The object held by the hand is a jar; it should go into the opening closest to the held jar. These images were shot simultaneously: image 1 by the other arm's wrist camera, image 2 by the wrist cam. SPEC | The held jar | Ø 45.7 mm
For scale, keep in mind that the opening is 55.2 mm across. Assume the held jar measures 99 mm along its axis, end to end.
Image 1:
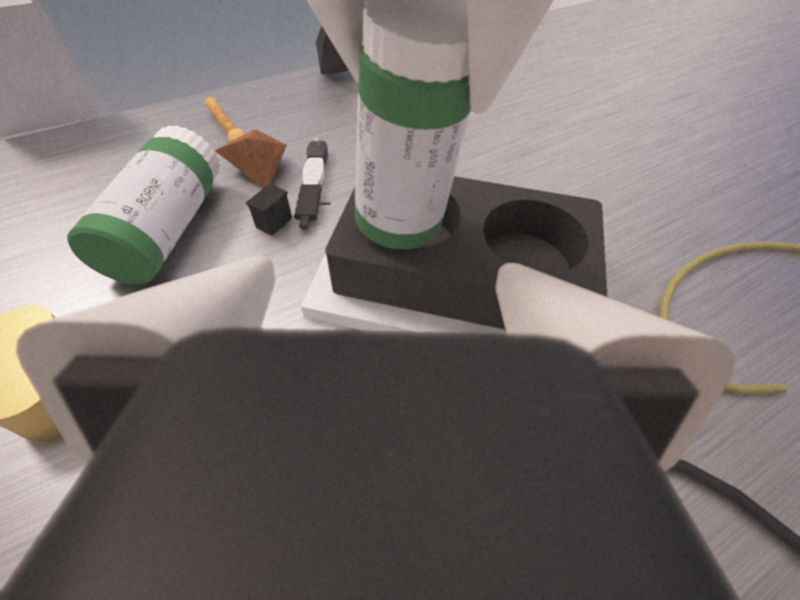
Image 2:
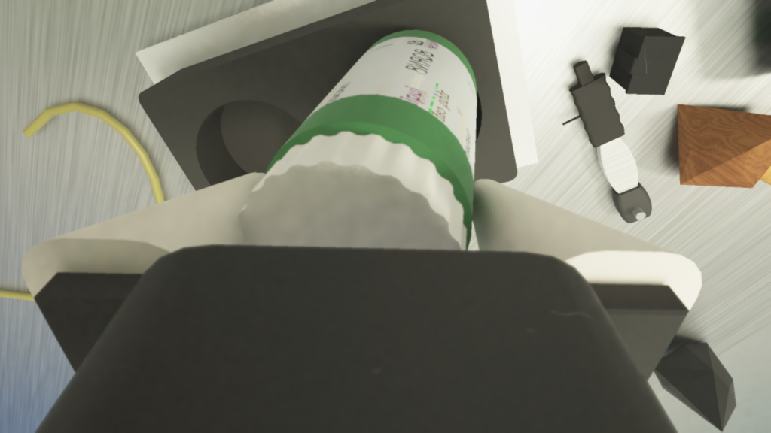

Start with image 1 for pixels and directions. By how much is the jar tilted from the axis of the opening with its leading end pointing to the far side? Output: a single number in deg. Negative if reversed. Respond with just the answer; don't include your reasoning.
3

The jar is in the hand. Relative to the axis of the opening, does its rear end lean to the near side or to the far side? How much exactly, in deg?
3 degrees to the near side

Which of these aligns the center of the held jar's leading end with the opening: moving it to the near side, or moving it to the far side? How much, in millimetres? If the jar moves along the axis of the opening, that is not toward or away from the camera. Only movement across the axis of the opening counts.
9.8 mm to the far side

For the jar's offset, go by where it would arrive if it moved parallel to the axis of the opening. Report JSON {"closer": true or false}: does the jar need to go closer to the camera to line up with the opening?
{"closer": false}

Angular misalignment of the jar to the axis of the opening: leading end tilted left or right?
left

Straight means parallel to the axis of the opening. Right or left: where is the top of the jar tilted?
right

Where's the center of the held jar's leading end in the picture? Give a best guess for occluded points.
(398, 218)

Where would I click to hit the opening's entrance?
(410, 211)

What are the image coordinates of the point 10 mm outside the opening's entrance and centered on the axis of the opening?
(411, 197)

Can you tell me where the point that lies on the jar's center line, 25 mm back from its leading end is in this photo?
(403, 181)

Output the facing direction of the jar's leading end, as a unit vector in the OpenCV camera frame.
[-0.11, 0.55, 0.83]

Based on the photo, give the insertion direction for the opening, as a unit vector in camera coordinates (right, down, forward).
[-0.02, 0.60, 0.80]

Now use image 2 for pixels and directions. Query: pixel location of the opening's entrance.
(410, 120)

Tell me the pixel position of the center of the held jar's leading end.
(414, 94)

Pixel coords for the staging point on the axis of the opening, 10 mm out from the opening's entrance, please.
(409, 130)

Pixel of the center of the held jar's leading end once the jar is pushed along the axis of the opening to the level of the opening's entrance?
(414, 91)

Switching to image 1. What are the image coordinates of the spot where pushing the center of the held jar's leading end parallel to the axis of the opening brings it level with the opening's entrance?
(397, 223)

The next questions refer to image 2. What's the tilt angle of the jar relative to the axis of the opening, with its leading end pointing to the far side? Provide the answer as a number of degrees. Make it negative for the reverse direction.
-1

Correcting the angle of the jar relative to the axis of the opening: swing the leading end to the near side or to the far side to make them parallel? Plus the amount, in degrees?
1 degree to the far side

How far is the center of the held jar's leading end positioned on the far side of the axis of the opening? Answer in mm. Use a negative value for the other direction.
-11.9

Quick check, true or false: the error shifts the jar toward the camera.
True
